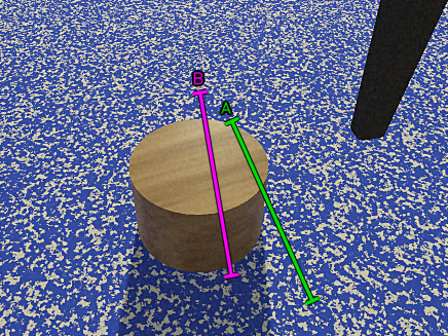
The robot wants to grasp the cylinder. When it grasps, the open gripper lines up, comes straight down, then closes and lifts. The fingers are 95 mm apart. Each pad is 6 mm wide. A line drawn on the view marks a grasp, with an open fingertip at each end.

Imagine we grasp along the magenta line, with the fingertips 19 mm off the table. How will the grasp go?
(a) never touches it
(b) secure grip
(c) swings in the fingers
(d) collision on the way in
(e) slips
b
